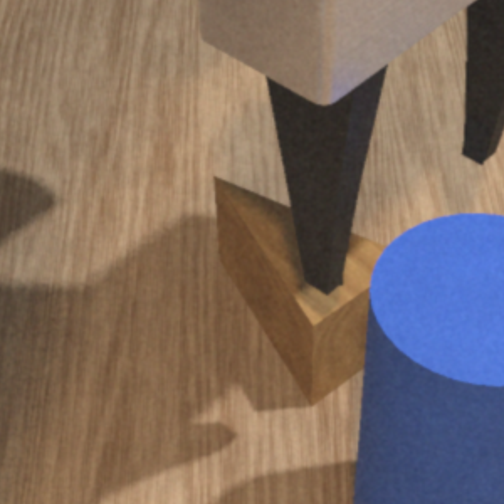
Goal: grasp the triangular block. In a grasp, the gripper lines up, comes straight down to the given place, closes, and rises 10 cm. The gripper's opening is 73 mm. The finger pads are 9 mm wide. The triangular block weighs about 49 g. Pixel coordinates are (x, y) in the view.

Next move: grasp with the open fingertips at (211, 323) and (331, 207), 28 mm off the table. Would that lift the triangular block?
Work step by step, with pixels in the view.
Way in: clear.
The fingers overlap it by 16 mm from their tips.
Width at the pads: 23 mm
Once gripped, the pads press on it about 15° from head-on.
Weight: about 49 g
Center of mass: (310, 293), 16 mm horizontally from the middle of where it's gripped
The pads can hold that.
Answer: Yes.
